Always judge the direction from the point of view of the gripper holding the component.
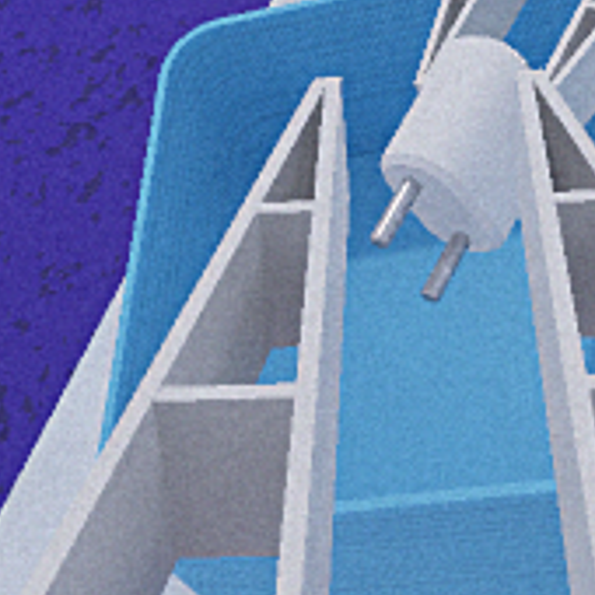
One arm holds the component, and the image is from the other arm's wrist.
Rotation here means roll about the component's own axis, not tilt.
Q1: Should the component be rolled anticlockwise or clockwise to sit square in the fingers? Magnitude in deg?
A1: Anticlockwise, 17°
